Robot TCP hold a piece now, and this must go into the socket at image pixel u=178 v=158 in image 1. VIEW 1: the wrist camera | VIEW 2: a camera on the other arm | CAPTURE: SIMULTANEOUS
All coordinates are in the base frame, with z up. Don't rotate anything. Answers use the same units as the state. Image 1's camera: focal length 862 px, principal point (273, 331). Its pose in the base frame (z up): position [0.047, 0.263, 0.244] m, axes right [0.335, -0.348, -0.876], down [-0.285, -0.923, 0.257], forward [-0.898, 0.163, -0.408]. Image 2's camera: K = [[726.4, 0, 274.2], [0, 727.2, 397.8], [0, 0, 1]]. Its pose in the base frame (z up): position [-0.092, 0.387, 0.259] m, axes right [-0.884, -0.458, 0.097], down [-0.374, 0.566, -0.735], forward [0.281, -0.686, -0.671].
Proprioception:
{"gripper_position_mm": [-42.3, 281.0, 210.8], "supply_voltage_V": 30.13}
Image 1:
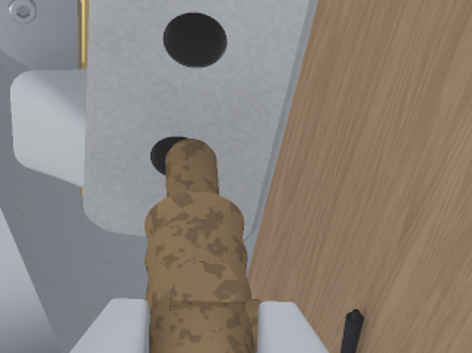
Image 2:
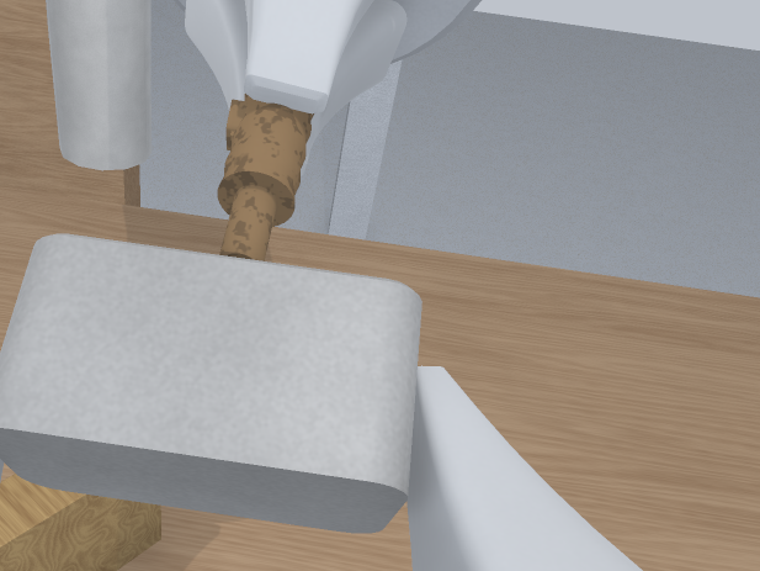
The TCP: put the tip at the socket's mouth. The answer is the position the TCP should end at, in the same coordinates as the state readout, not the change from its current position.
[-51.7, 284.9, 208.7]
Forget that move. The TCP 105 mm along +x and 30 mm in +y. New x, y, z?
[62.7, 311.0, 210.8]
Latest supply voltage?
30.13 V
